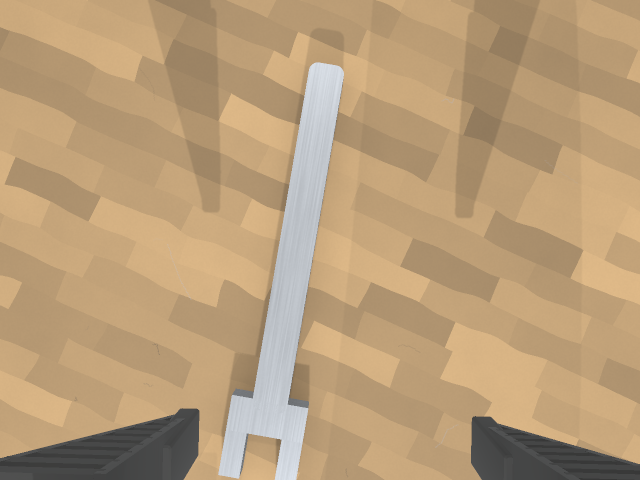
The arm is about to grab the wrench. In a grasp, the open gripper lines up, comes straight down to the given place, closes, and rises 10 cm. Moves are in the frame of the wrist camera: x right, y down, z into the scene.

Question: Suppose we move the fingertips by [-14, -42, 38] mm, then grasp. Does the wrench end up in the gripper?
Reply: Yes

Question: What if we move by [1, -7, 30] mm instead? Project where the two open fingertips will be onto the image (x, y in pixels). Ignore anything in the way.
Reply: [222, 382] and [450, 388]

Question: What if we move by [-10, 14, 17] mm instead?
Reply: [183, 451] and [427, 458]
